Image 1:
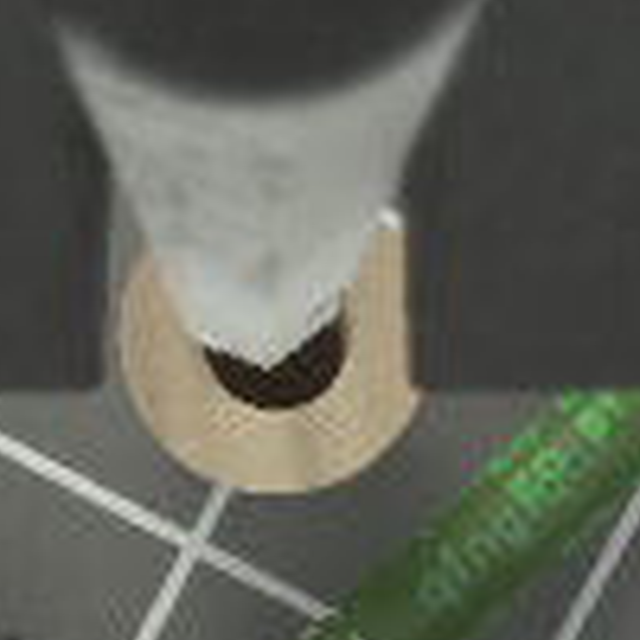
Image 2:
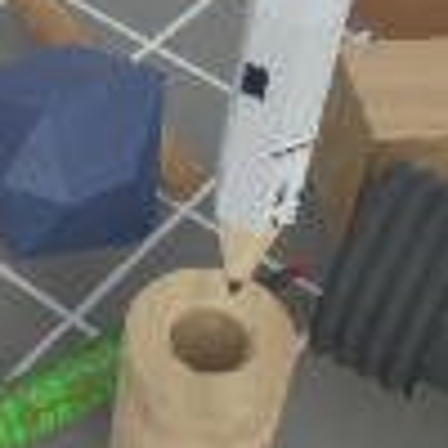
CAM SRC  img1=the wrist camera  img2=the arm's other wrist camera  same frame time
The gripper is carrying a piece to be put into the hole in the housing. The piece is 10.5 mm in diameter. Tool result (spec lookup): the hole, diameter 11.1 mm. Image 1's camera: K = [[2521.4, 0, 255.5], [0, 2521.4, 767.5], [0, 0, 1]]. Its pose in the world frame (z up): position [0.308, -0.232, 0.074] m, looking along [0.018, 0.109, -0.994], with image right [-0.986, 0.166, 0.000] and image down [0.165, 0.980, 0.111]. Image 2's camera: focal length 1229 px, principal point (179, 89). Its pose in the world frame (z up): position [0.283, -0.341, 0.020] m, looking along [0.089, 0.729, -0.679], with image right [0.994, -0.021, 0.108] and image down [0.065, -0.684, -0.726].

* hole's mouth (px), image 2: (210, 336)
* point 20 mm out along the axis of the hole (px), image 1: (278, 318)
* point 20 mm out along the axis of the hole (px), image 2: (231, 241)
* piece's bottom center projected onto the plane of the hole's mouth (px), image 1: (256, 317)
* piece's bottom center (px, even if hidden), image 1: (256, 305)
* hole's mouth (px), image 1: (276, 336)
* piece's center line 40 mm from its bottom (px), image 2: (285, 59)
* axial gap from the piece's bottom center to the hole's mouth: 12 mm
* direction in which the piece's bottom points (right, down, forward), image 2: [-0.11, 0.73, 0.68]
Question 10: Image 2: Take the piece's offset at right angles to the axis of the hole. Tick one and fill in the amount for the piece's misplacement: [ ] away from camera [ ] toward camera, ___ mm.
Toward camera, 1 mm
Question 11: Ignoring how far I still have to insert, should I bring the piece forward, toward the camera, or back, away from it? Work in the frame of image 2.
I should bring it back.
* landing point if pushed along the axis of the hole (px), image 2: (220, 347)
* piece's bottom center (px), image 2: (232, 292)
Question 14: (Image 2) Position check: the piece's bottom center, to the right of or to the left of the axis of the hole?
right
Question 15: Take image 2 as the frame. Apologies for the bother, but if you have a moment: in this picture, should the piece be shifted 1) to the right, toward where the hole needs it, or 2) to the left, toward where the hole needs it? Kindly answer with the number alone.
2
